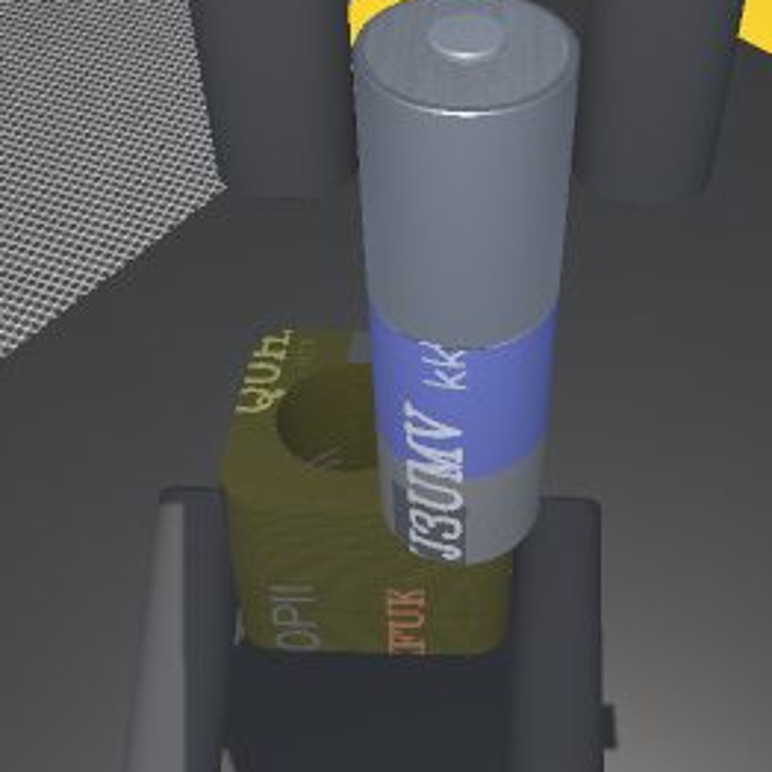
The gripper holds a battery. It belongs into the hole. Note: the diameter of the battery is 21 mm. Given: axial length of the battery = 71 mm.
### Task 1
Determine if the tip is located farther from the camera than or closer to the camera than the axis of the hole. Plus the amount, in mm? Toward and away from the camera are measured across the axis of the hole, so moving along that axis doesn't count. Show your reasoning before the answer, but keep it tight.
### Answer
Tip at (460, 495), hole at (354, 413)
Gap along the axis ≈ 2.9 mm
Pushed straight in, it lands at (460, 510)
Its miss has a component of 101.6 px closer to the camera
Scale that way ≈ 5.23 px/mm
Offset = 101.6 / 5.23 = 19.4 mm
Final answer: Closer, 19.4 mm
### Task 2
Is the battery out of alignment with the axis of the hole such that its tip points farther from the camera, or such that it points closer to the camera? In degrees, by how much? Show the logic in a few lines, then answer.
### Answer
If it were straight, the battery would be seen about 43° from end-on
It's seen about 35° from end-on
Its rear end leans 43 - 35 = 8° closer to the camera, so its tip points farther from the camera
Final answer: Farther, 8 deg
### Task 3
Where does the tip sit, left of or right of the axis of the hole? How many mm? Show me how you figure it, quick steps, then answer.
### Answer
Tip at (460, 495), hole at (354, 413)
Gap along the axis ≈ 2.9 mm
Pushed straight in, it lands at (460, 510)
Its miss has a component of 103.4 px right
Scale that way ≈ 7.15 px/mm
Offset = 103.4 / 7.15 = 14.5 mm
Final answer: Right, 14.5 mm
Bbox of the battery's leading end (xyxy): [381, 431, 539, 566]
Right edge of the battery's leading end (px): (539, 491)
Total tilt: 8 deg
